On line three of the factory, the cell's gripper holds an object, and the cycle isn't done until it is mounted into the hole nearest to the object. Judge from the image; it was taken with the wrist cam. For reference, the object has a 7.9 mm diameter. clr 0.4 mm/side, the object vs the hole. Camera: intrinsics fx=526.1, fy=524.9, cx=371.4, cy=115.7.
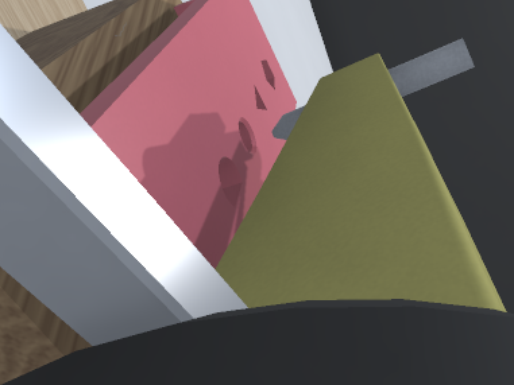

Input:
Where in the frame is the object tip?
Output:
[274, 134]

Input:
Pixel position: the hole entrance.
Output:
[247, 135]

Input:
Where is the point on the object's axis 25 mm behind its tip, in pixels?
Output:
[356, 99]

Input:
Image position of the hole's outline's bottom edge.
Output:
[253, 150]

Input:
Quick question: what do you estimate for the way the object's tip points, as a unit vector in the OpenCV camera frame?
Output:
[-0.91, 0.37, 0.20]

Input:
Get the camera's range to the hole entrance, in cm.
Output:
14.3 cm

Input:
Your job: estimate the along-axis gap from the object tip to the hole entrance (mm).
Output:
5.4

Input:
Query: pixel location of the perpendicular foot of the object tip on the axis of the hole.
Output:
[266, 129]

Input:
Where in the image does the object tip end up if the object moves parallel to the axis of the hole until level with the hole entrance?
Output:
[256, 140]

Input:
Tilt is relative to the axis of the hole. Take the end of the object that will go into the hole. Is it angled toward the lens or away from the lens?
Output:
Away from the lens

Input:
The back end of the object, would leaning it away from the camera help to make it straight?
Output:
Yes

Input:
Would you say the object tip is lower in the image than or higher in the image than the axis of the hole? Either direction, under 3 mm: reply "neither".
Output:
neither

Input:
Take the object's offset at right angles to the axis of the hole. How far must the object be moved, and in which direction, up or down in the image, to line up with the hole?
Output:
1.9 mm up

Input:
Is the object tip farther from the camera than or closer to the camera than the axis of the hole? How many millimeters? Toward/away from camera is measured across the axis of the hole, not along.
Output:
5.0 mm farther

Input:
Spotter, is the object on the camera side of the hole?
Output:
No

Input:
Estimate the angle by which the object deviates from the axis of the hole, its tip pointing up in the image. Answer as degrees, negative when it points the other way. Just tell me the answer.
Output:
-4
